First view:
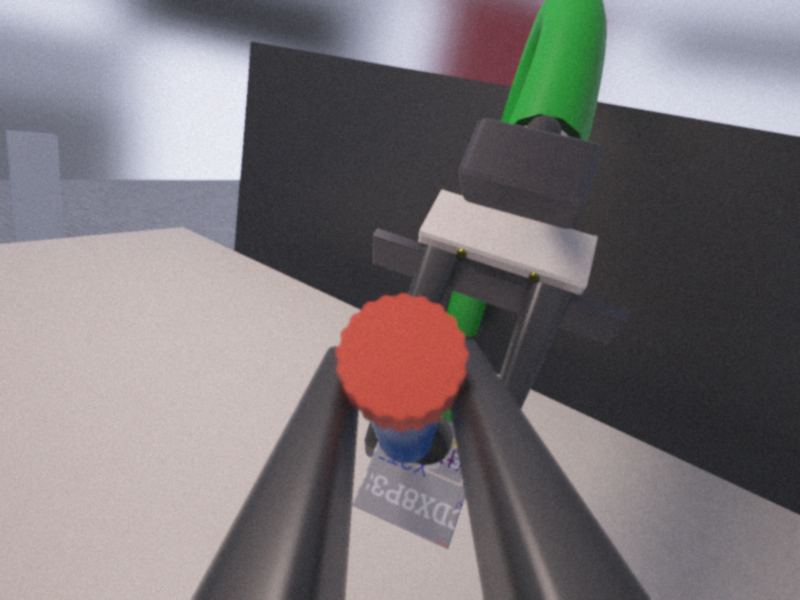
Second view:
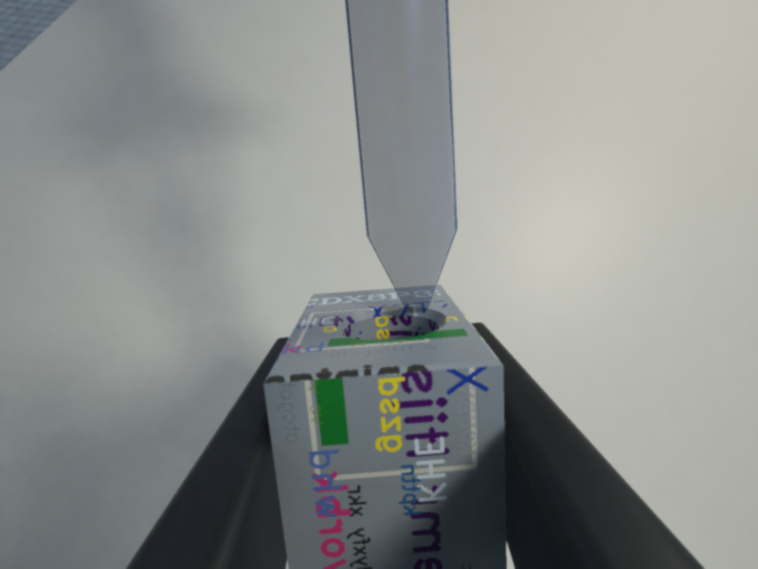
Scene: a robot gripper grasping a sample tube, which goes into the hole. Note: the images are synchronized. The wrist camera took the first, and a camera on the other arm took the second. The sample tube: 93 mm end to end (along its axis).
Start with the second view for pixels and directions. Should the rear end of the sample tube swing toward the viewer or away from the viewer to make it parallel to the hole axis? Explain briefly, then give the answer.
If it were straight, the sample tube would be seen about 75° from end-on
It's seen about 72° from end-on
Its rear end leans 75 - 72 = 3° toward the viewer, so its leading end points away from the viewer
Answer: Away
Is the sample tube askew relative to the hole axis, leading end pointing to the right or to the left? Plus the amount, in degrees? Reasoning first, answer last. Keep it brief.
Leading end at (416, 309)
50 mm back along its center line: (398, 37)
If it were straight, that would be at (401, 40)
The difference has a component of 2.6 px to the left
At about 5.66 px/mm, that's 2.6 / 5.66 = 0.5 mm
Its rear end leans asin(0.5 / 50) = 1° that way, so its leading end points to the right
Answer: 1 degree right
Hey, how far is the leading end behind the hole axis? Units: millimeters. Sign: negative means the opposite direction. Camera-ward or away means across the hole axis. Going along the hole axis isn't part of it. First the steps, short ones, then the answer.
Leading end at (416, 309), hole at (390, 321)
Gap along the axis ≈ 0.7 mm
Pushed straight in, it lands at (417, 312)
Its miss has a component of 6.9 px away from the viewer
Scale that way ≈ 1.41 px/mm
Offset = 6.9 / 1.41 = 4.9 mm
Answer: 4.9
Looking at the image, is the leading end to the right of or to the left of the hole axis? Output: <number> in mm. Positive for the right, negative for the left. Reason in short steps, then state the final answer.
Leading end at (416, 309), hole at (390, 321)
Gap along the axis ≈ 0.7 mm
Pushed straight in, it lands at (417, 312)
Its miss has a component of 27.5 px to the right
Scale that way ≈ 5.06 px/mm
Offset = 27.5 / 5.06 = 5.4 mm
Answer: 5.4
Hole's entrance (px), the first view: (426, 436)
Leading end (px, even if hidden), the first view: (406, 442)
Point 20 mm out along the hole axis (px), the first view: (426, 427)
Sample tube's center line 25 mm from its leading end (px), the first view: (405, 428)
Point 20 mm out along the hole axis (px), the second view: (382, 216)
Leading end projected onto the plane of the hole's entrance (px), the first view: (406, 442)
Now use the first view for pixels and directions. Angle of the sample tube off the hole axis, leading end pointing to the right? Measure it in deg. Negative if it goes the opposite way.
-2
